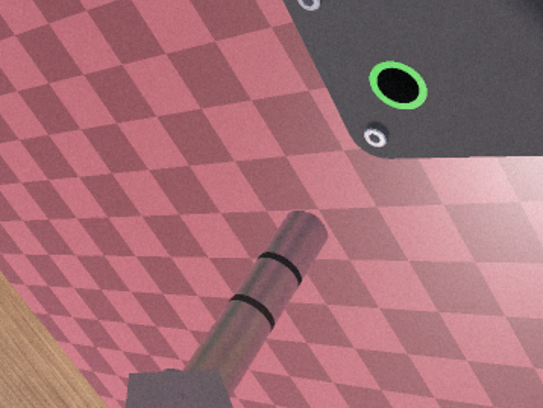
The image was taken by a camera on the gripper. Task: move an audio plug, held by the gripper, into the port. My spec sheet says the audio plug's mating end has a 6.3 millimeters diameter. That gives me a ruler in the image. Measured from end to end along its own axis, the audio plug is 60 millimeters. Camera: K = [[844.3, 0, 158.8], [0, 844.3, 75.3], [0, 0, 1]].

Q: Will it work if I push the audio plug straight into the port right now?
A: Yes. It's lined up and straight, so push it straight in.
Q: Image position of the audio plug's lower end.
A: [309, 223]
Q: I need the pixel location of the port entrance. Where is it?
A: [397, 85]
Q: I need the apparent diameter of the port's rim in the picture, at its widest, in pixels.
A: 45
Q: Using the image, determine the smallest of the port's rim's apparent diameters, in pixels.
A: 32
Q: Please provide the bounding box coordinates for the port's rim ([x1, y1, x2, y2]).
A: [376, 67, 419, 103]
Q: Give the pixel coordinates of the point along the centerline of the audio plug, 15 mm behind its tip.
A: [258, 303]
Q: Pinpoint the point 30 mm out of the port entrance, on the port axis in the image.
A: [316, 212]
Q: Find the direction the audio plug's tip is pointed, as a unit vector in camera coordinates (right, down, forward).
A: [0.55, -0.58, 0.61]
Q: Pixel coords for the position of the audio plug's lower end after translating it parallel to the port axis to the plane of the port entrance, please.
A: [397, 85]
